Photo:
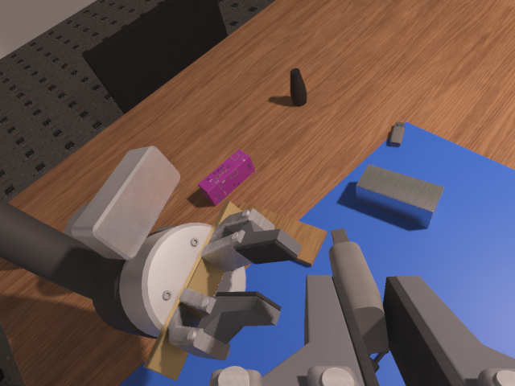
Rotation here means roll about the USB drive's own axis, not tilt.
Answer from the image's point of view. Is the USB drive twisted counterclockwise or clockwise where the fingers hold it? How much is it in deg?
counterclockwise, 13°
